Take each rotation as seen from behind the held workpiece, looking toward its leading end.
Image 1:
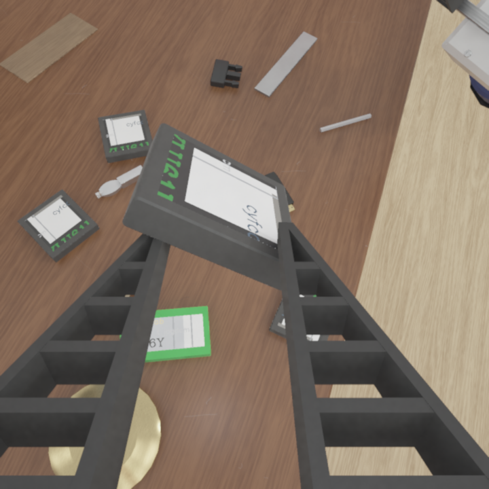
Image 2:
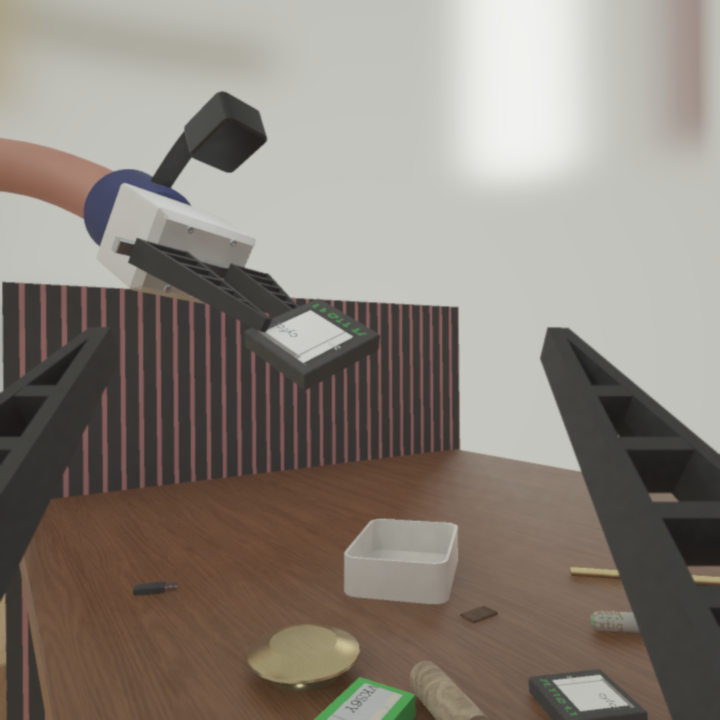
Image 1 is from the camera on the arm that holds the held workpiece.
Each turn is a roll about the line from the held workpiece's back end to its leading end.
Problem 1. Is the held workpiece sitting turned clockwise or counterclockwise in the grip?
Clockwise
